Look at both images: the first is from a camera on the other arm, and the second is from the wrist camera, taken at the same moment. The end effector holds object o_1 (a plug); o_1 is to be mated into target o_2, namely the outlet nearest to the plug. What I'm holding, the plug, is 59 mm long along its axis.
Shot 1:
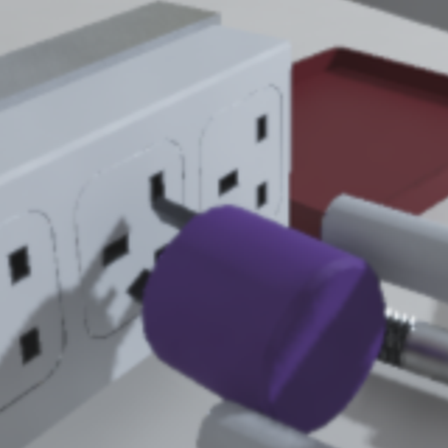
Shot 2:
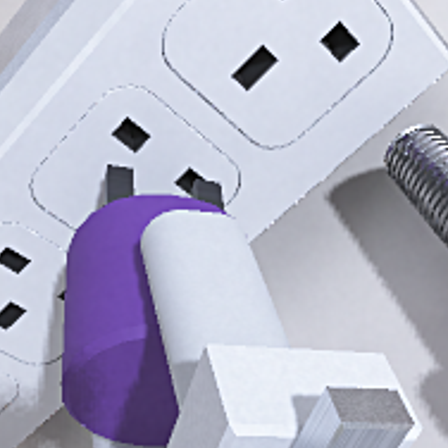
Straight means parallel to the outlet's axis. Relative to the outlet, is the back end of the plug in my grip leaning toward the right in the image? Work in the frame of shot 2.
No
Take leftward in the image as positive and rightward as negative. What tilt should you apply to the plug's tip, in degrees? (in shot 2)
7°
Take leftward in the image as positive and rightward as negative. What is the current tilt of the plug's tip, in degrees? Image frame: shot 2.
-7°
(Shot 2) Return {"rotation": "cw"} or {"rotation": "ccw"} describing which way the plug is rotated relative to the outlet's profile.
{"rotation": "ccw"}
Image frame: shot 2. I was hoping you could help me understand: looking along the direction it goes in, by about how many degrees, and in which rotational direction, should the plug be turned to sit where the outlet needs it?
31° clockwise
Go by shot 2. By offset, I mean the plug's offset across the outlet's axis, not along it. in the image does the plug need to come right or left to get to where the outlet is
left
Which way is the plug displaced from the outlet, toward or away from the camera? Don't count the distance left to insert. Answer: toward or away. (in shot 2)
away
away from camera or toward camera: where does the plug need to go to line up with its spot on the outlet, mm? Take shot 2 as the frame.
toward camera, 4 mm
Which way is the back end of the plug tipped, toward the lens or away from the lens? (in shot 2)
Away from the lens
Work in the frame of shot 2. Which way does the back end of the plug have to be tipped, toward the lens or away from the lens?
Toward the lens
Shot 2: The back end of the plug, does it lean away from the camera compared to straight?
Yes
